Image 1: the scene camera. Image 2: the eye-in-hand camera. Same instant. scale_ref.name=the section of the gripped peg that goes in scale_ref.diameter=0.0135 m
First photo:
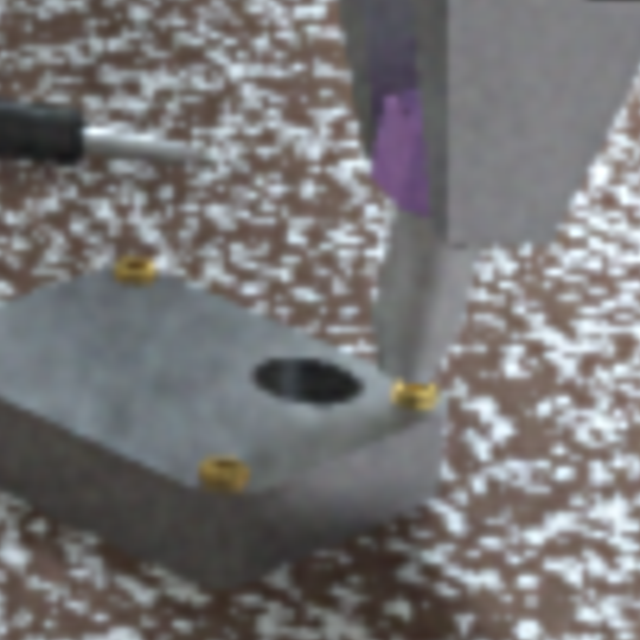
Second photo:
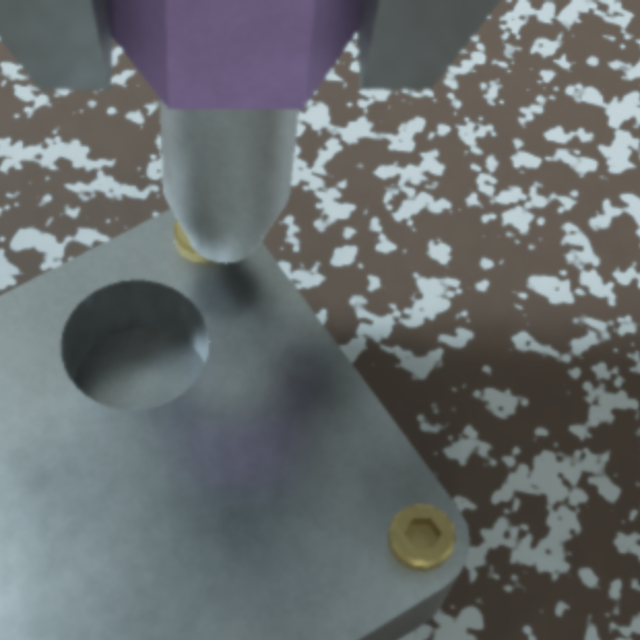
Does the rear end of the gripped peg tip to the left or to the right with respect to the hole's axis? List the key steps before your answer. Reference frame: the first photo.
Lower end at (404, 372)
20 mm back along its center line: (433, 247)
If it were straight, that would be at (421, 245)
The difference has a component of 13.0 px to the right
At about 6.96 px/mm, that's 13.0 / 6.96 = 1.9 mm
Its rear end leans asin(1.9 / 20) = 5° that way, so its lower end points to the left
Answer: right
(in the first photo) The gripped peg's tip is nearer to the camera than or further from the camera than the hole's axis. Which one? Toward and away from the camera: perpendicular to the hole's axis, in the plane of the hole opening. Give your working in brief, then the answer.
The first photo: lower end at (404, 372), hole at (307, 381)
The second photo: lower end at (225, 233), hole at (134, 343)
Let g be the gap along the axis, d the offset away from the first photo's camera, and s the offset to the right in the first photo
s ≈ 13.9 mm
In the first photo it looks 3.1 mm out along the axis: 0.92 g + 0.4 d = 3.1
In the second photo it looks 11.8 mm across the axis (right is positive): -0.84 d + 0.54 s = 11.8
Solving: g = 5.6 mm, d = -5.1 mm
Answer: nearer
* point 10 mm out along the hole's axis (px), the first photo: (315, 318)
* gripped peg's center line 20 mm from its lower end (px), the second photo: (230, 97)
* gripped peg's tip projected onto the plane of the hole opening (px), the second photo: (225, 261)
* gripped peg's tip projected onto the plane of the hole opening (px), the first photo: (399, 408)
